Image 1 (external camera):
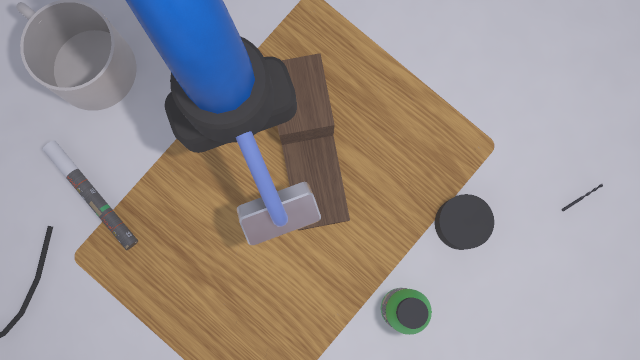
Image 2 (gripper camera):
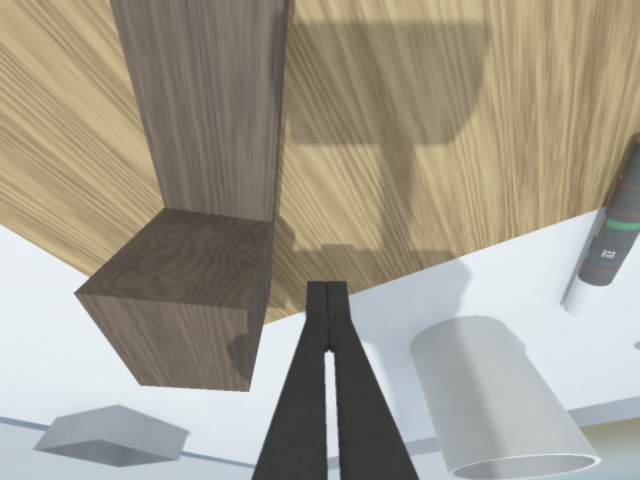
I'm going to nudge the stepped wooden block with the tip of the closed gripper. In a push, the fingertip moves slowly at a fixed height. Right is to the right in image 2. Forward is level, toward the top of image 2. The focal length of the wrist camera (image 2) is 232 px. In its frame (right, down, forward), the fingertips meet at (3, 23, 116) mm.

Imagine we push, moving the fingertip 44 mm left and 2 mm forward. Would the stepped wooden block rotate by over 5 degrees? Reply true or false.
false

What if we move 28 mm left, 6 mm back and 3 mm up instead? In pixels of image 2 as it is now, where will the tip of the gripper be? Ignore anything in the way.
(270, 298)

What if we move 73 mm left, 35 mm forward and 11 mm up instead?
(132, 243)
